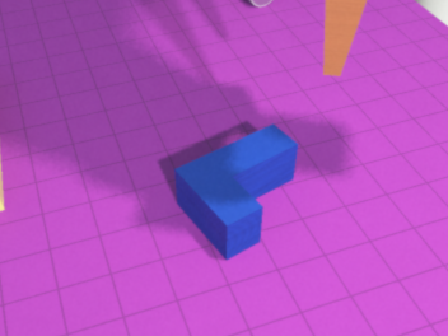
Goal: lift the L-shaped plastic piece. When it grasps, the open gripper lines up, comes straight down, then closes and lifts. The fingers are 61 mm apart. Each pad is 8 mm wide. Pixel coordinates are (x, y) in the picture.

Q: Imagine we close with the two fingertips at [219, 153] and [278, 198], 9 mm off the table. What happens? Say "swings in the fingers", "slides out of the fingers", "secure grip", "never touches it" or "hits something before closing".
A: secure grip
